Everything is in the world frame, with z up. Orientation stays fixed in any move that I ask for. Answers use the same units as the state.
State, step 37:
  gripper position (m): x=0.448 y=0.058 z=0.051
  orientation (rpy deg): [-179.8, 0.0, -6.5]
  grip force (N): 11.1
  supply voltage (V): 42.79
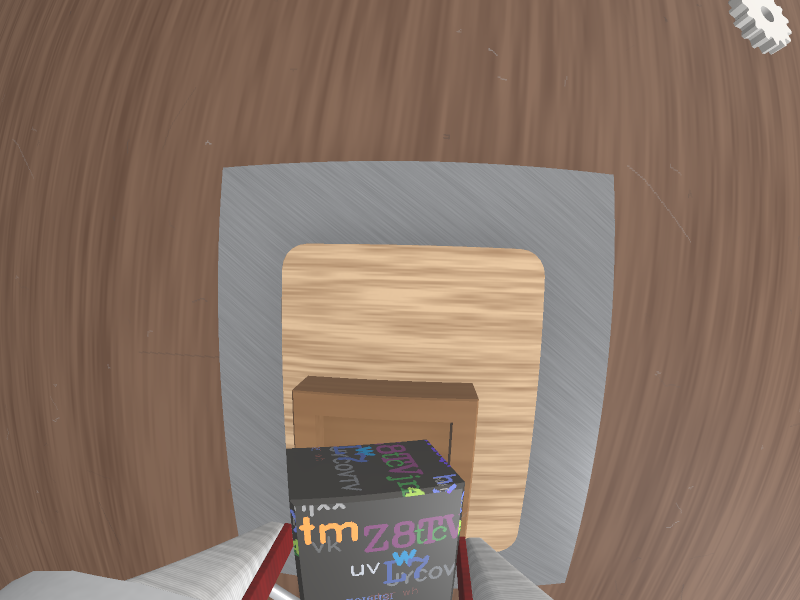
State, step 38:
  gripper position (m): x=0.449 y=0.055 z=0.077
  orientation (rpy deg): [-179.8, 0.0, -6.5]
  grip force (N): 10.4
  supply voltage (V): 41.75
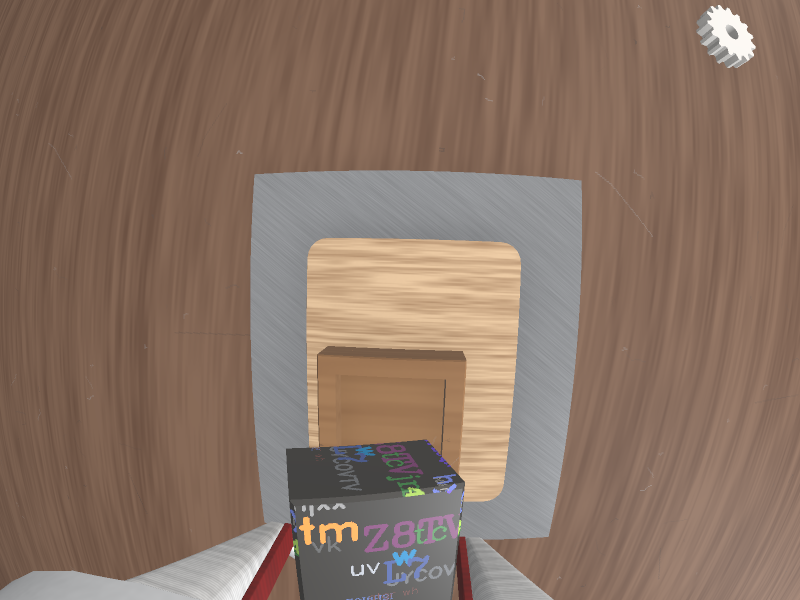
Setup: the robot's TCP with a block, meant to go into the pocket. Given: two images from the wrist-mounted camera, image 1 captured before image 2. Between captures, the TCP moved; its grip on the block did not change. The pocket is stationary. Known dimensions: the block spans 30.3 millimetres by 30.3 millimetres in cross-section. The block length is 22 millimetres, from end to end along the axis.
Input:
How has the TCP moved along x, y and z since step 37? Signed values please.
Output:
x=0.001 y=-0.003 z=0.026

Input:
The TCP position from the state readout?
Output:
x=0.449 y=0.055 z=0.077
